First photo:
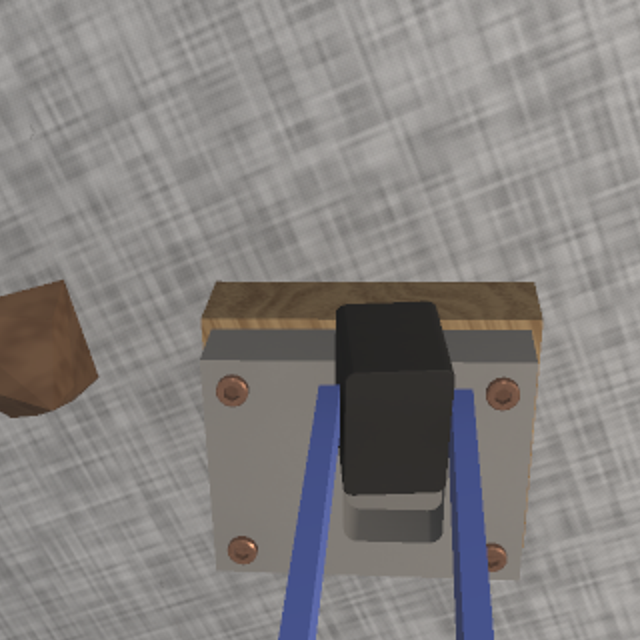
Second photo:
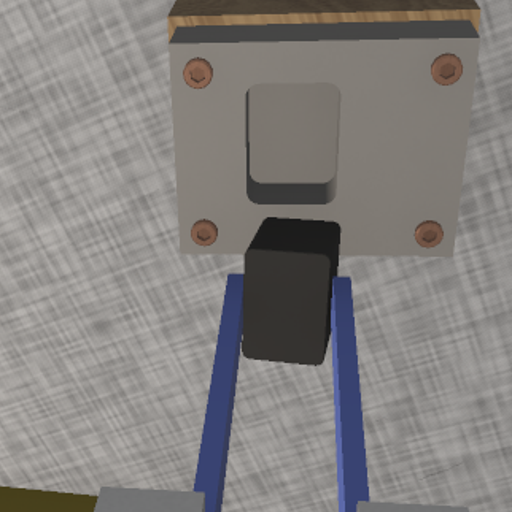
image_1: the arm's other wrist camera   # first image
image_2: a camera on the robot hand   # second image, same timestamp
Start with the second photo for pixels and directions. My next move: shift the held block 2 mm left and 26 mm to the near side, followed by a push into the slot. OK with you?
Not yet. Tilt the held block's rear end 7° right and 8° to the far side, pivoting on its leading end. Then make that move, and slide it straight in.
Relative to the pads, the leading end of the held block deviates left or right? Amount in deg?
Right, 7°
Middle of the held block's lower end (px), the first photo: (384,363)
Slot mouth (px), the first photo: (393,484)
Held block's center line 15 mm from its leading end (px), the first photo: (393,415)
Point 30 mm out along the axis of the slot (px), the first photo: (390,583)
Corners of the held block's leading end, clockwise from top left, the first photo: (335,303), (437,300), (429,418), (334,421)
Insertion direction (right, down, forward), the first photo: [0.12, -0.52, 0.85]
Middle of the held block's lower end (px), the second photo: (298,271)
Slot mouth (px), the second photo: (292,146)
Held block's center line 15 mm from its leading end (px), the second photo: (288,298)
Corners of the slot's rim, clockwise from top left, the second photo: (245,83), (341,82), (335,204), (246,204)
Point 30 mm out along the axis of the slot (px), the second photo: (289,208)
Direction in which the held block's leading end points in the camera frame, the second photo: [0.24, -0.42, 0.87]
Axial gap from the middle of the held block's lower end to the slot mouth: 4 mm
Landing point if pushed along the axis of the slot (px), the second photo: (298,262)
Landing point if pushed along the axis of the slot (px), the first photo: (384,352)
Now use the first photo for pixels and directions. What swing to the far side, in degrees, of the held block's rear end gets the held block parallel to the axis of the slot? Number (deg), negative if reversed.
-7
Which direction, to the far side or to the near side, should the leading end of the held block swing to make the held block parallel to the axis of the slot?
Far side
